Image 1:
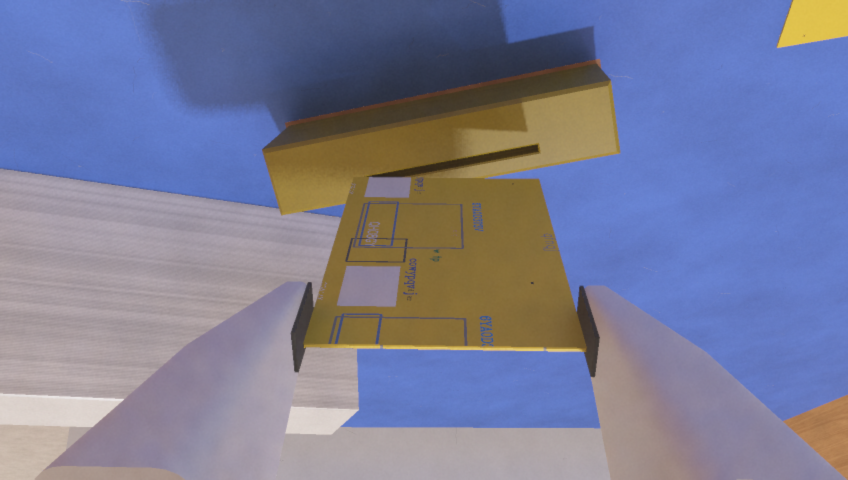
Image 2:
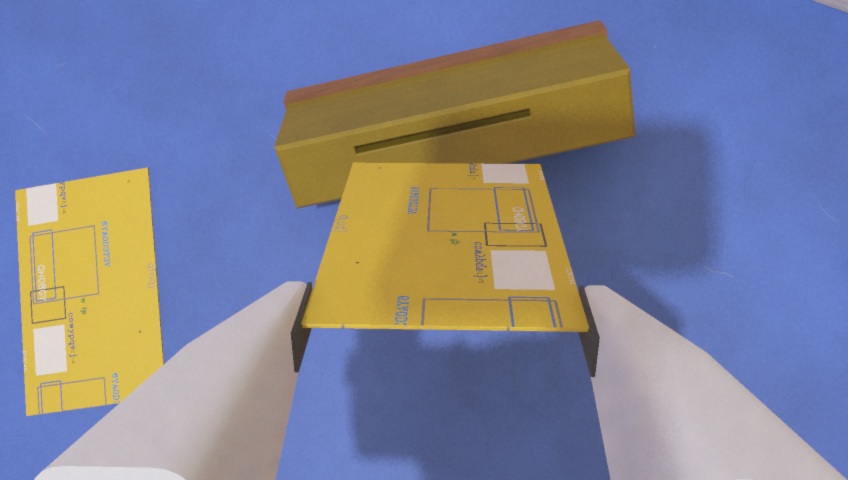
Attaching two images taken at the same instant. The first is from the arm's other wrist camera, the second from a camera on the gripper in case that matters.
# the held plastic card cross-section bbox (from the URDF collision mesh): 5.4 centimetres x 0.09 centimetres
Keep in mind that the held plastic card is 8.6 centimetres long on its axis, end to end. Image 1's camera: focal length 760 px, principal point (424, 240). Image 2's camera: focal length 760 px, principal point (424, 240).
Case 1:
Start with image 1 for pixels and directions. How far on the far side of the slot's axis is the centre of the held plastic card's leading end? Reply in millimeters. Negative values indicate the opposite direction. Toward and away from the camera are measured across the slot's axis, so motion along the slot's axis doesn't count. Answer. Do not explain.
-1.1
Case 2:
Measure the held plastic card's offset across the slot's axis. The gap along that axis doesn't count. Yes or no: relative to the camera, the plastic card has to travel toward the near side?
No
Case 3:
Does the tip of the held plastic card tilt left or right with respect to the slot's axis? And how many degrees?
4° left
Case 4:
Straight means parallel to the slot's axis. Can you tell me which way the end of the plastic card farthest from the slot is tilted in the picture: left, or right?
Right
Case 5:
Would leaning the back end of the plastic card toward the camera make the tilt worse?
No
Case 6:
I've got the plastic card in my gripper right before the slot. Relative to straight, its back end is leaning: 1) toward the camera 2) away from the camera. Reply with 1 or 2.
2
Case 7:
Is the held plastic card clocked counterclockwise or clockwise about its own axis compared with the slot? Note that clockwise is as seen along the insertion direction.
Clockwise
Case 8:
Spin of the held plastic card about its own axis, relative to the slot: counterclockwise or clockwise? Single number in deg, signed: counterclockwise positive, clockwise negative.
-12
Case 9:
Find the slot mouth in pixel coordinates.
(450, 164)
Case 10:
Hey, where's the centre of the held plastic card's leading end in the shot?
(446, 179)
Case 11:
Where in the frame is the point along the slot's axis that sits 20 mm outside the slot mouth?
(447, 182)
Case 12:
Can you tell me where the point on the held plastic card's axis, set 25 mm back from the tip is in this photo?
(445, 214)
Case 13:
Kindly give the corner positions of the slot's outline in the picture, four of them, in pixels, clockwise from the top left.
(365, 176), (537, 144), (539, 152), (367, 184)
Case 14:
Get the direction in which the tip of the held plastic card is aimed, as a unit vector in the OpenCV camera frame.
[0.03, -0.45, 0.89]
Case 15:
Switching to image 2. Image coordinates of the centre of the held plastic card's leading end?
(446, 164)
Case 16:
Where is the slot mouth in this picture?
(441, 132)
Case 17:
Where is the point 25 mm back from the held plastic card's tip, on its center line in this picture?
(445, 199)
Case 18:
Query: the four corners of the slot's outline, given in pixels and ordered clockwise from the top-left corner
(354, 147), (529, 109), (530, 116), (356, 154)
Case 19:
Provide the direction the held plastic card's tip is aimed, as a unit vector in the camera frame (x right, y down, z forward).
[0.03, -0.45, 0.89]
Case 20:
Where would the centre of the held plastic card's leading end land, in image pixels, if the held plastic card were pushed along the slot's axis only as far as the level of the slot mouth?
(442, 135)
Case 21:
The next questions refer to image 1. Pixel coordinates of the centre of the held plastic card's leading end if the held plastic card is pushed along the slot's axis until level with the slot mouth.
(450, 160)
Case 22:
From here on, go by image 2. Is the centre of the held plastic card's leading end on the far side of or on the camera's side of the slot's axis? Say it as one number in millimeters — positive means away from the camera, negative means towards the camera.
+1.2
